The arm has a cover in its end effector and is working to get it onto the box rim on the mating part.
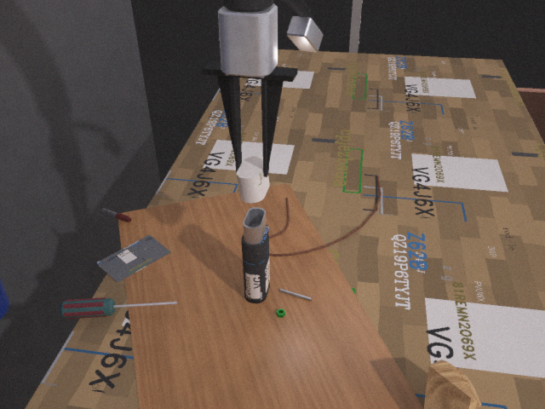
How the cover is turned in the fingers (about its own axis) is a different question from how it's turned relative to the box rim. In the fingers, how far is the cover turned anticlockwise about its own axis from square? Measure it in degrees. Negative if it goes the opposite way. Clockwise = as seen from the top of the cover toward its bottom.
0
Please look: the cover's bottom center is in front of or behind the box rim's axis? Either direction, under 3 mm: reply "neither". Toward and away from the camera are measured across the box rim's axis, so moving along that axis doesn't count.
behind
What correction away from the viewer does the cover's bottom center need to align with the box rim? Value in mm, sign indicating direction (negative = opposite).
-8.4
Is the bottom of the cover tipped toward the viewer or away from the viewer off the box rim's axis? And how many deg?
toward, 1°
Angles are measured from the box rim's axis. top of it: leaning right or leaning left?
left
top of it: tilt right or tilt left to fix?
right
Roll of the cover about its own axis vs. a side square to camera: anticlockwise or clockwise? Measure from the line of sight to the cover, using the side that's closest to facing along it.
clockwise
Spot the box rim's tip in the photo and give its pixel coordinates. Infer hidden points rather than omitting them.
[254, 217]
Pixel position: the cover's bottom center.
[255, 191]
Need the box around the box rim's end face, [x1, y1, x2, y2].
[243, 207, 265, 228]
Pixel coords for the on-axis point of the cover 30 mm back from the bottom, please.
[251, 168]
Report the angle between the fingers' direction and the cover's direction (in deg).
7°
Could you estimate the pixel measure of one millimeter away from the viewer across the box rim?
0.5
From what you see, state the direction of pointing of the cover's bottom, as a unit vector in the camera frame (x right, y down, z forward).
[0.12, 0.81, 0.57]
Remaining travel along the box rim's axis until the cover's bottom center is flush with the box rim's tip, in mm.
30.6 mm
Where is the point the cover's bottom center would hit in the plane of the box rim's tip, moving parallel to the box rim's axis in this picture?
[256, 213]
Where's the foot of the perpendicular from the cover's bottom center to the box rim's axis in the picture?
[253, 195]
